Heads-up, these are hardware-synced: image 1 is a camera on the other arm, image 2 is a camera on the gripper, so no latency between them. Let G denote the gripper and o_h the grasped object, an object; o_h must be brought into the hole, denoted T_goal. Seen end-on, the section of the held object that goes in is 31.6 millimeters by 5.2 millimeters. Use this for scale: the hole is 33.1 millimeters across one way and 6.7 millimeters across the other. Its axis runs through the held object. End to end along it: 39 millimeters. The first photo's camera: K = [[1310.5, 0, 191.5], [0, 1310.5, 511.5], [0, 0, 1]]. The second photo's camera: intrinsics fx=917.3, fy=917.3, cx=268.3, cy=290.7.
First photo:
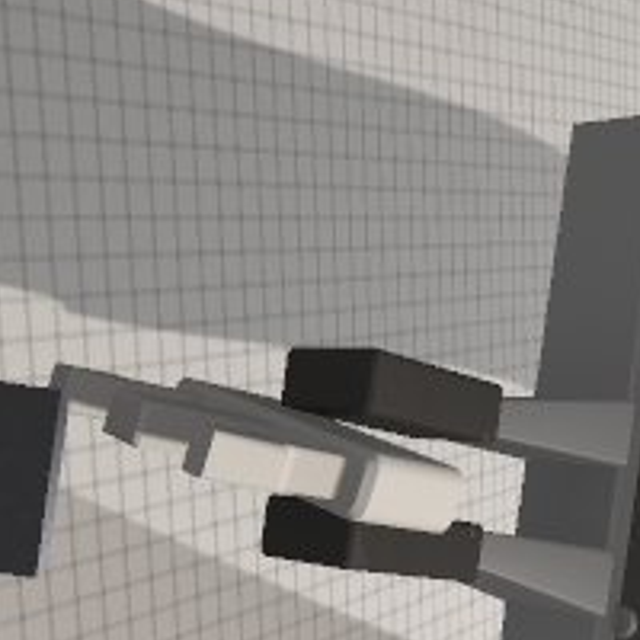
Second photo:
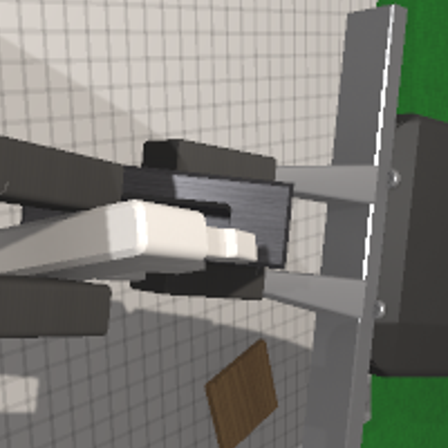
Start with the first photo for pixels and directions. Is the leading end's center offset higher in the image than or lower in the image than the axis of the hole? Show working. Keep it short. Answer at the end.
Leading end at [122, 416], hole at [33, 481]
Gap along the axis ≈ 7.7 mm
Pushed straight in, it lands at [51, 405]
Its miss has a component of 77.0 px toward the top of the picture
Scale that way ≈ 9.11 px/mm
Offset = 77.0 / 9.11 = 8.5 mm
Answer: Higher
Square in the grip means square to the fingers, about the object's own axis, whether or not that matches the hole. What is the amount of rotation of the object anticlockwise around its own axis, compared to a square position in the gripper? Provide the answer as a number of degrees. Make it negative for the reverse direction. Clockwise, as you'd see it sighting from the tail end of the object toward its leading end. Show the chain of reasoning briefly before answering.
Across its leading end, its midline runs from [116, 439] to [129, 393]
Square in the fingers, that would run from [119, 440] to [126, 392]
So it's rolled about 13° anticlockwise
Answer: +13
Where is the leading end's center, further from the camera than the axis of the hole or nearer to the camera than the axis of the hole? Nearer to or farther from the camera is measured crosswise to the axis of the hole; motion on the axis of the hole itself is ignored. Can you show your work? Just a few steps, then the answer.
Leading end at [122, 416], hole at [33, 481]
Gap along the axis ≈ 7.7 mm
Pushed straight in, it lands at [51, 405]
Its miss has a component of 7.6 px nearer to the camera
Scale that way ≈ 0.79 px/mm
Offset = 7.6 / 0.79 = 9.6 mm
Answer: Nearer
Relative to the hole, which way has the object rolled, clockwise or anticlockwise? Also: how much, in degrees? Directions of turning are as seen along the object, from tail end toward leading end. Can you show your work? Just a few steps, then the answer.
Across its leading end, its midline runs from [116, 439] to [129, 393]
Matched to the hole, that would run from [119, 440] to [126, 392]
So it's rolled about 13° anticlockwise
Answer: 13° anticlockwise
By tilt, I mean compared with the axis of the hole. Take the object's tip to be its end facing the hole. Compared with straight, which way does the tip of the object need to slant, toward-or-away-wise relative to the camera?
Away from the camera
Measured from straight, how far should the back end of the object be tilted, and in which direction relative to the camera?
32°, toward the camera
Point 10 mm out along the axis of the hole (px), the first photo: [120, 492]
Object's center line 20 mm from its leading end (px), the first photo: [250, 441]
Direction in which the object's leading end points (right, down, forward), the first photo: [-0.72, -0.10, -0.69]
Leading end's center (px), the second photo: [191, 258]
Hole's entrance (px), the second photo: [147, 211]
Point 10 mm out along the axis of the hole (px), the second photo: [142, 209]
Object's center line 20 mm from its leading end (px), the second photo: [126, 251]
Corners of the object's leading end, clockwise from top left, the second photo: [130, 255], [254, 233], [257, 261], [132, 281]
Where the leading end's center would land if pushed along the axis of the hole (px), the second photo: [192, 258]
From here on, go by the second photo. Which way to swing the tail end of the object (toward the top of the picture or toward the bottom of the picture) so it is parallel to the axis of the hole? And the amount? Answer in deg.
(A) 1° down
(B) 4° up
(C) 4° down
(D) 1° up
C
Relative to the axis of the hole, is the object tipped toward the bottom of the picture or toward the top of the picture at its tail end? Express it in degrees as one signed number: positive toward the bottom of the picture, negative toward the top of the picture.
-4
